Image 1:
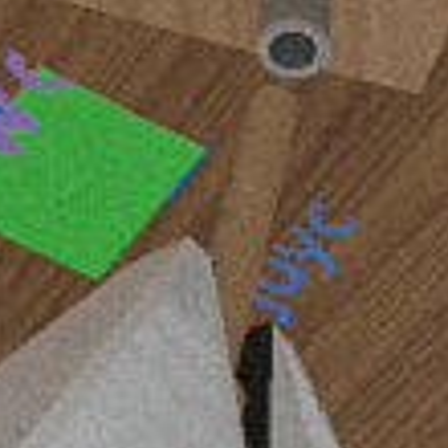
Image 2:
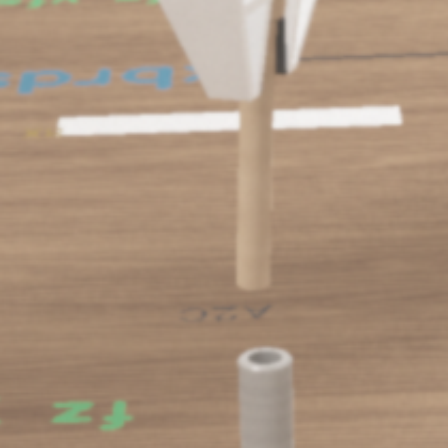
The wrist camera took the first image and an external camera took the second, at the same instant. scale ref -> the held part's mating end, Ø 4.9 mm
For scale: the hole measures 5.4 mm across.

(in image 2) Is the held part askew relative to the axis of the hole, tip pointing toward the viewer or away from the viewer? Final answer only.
away
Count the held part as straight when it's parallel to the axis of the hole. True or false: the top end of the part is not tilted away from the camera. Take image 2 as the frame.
True
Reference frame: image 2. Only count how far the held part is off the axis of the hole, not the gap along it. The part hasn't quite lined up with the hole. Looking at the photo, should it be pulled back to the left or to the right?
It should be pulled back to the right.
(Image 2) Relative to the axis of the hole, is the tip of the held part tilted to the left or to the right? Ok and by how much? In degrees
left, 2°
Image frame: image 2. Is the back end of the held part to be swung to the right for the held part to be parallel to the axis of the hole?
no
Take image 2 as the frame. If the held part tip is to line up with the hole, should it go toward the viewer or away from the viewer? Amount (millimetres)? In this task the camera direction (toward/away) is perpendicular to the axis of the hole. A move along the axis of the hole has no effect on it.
away, 3 mm
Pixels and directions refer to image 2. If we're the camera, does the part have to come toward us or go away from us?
away from us
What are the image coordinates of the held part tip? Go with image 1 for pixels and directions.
[273, 104]
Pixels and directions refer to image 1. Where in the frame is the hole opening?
[293, 50]
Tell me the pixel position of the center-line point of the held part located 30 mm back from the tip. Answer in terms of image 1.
[225, 297]
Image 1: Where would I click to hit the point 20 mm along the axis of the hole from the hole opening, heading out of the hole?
[289, 165]
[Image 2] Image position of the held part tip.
[253, 282]
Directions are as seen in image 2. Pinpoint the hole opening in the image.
[265, 357]
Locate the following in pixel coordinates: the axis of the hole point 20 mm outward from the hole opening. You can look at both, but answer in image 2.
[261, 233]
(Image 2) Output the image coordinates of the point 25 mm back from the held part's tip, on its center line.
[256, 127]
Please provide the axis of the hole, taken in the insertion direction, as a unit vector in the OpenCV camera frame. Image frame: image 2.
[0.04, 0.88, 0.48]
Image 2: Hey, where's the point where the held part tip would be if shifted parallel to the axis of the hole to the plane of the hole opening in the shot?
[255, 365]
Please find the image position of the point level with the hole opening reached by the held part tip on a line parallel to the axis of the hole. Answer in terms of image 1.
[277, 30]
